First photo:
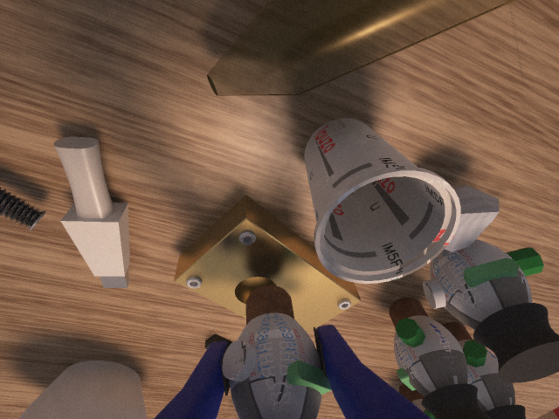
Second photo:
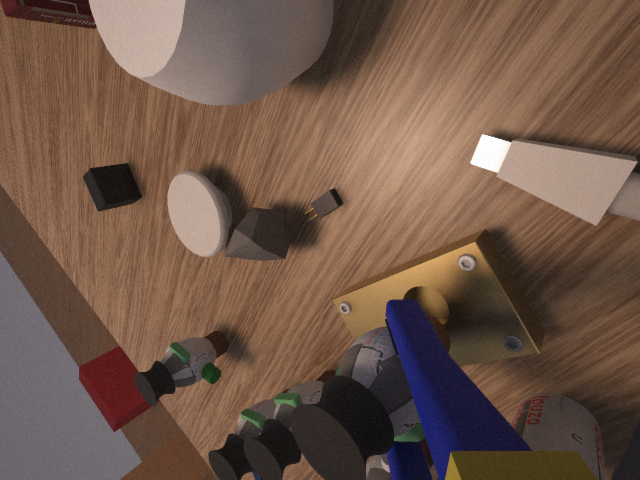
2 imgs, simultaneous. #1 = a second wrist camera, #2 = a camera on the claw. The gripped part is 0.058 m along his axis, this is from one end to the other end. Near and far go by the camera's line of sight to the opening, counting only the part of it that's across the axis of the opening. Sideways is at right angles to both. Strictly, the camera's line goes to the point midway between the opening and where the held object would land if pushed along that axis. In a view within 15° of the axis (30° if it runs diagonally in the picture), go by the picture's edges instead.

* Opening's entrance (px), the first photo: (256, 291)
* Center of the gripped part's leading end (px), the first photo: (268, 297)
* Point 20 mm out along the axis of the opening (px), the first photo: (258, 336)
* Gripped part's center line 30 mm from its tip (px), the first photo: (276, 382)
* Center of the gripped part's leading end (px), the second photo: (428, 334)
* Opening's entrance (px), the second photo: (425, 308)
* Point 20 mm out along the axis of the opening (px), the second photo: (402, 334)
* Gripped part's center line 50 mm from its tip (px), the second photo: (344, 427)
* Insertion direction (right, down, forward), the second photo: [0.60, -0.30, 0.74]
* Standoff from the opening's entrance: 7.7 mm
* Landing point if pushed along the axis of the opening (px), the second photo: (436, 323)
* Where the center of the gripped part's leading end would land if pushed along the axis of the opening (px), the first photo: (266, 281)

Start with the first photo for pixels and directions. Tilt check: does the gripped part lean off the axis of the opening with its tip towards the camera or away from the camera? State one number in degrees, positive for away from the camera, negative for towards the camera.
-4

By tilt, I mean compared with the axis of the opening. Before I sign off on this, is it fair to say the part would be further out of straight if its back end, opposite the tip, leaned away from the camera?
Yes

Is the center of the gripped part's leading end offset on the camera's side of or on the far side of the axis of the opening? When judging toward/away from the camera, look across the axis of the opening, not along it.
Camera's side

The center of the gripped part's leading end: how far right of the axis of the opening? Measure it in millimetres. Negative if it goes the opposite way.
4.4

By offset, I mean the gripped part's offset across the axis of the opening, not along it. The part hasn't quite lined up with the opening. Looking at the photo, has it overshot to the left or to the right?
It has overshot to the right.
